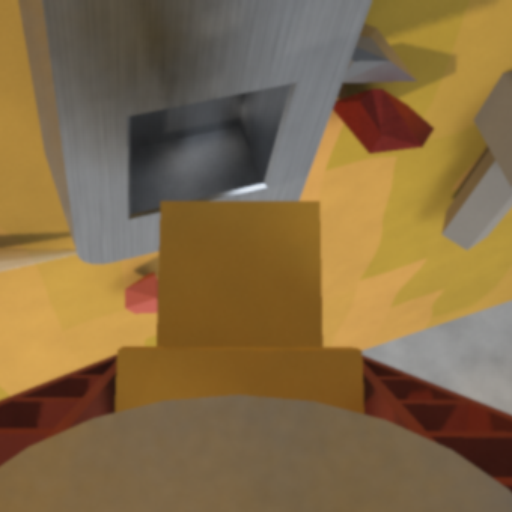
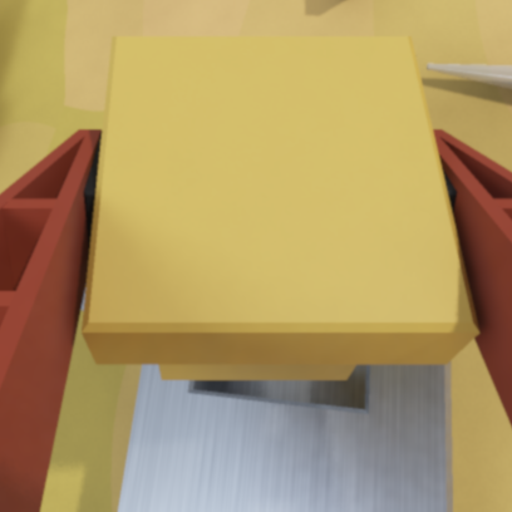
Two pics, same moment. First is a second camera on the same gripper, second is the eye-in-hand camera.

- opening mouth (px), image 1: [206, 156]
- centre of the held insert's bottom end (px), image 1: [239, 232]
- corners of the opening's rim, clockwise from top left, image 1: [131, 118], [292, 85], [264, 185], [131, 217]
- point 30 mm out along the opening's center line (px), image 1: [243, 247]
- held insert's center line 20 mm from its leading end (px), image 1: [239, 305]
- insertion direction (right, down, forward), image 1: [-0.33, -0.89, 0.31]
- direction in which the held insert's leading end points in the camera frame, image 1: [0.01, -0.98, 0.21]
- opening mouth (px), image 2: [281, 309]
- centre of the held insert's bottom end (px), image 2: [250, 291]
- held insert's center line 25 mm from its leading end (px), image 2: [257, 242]
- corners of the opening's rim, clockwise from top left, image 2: [213, 226], [370, 229], [364, 409], [191, 389]
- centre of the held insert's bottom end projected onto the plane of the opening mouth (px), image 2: [280, 316]
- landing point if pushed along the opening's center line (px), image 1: [207, 151]
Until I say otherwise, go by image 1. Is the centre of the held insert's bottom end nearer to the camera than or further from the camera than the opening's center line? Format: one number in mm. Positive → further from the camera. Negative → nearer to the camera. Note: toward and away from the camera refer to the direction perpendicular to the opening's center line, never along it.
-1.8
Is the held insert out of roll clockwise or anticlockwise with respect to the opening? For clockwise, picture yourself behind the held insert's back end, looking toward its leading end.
anticlockwise
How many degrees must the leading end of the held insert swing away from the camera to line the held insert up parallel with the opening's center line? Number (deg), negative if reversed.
3
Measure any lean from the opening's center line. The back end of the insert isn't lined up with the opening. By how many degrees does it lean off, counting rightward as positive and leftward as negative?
-21°
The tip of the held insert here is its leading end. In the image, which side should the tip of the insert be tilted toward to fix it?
Left
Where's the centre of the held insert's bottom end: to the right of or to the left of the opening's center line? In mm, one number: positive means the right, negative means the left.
0.7
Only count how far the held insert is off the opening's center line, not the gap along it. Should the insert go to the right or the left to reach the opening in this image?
The left
